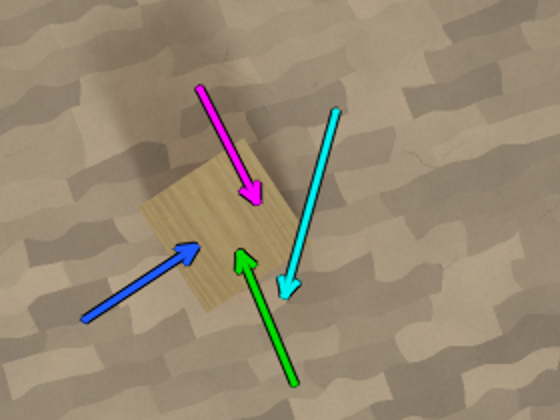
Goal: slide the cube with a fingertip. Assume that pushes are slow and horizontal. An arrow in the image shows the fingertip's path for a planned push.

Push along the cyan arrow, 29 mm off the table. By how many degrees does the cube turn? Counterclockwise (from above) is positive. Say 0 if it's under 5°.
-35
